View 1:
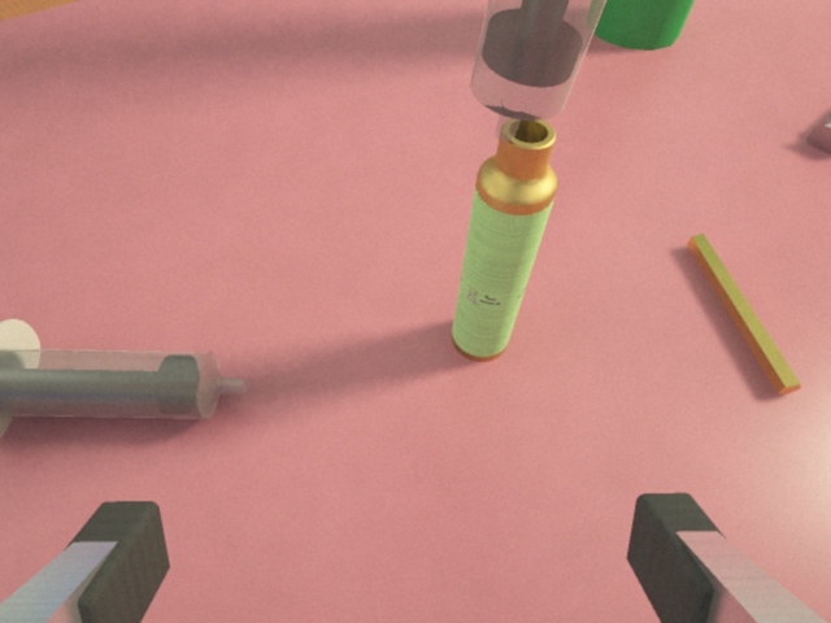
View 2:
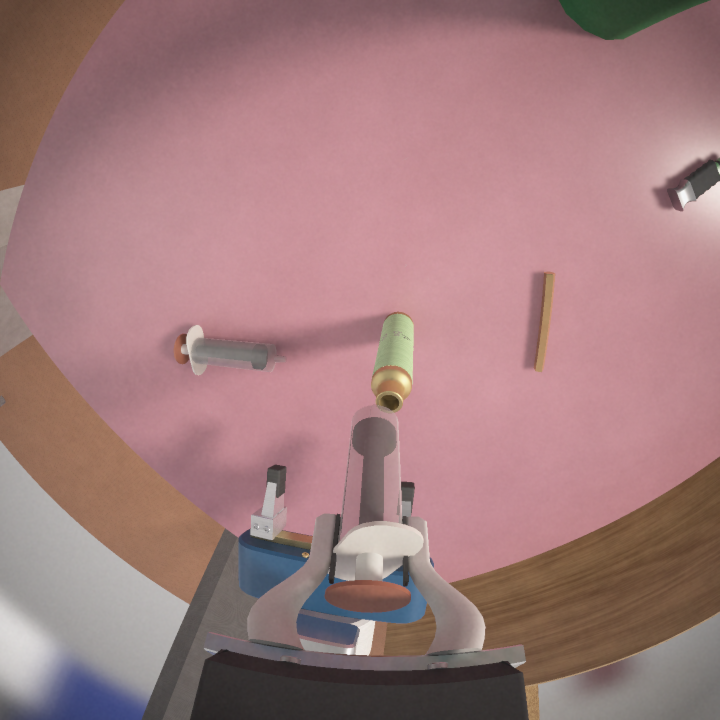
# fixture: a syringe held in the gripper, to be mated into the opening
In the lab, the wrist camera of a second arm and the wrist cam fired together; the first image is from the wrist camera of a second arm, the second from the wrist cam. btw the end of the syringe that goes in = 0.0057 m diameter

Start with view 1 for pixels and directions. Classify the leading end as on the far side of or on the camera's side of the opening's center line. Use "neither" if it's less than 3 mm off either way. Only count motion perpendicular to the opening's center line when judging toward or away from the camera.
camera's side
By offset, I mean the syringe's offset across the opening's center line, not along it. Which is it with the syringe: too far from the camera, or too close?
Too close to the camera, 4.7 mm.
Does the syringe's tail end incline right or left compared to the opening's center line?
right
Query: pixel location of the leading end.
[504, 135]
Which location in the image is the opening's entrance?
[528, 131]
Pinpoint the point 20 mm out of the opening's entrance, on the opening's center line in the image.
[548, 48]
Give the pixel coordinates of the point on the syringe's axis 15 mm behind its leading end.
[522, 75]
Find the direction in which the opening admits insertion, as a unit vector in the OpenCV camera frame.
[-0.03, 0.59, 0.80]
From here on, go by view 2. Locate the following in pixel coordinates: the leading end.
[375, 408]
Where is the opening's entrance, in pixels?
[389, 402]
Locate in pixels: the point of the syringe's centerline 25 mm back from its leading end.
[374, 444]
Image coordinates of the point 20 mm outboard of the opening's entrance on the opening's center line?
[385, 430]
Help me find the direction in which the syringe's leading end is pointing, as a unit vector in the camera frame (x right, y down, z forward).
[0.06, -0.51, 0.86]
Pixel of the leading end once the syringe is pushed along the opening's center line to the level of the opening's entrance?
[375, 407]
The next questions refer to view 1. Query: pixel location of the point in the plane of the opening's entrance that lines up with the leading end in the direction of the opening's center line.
[503, 138]
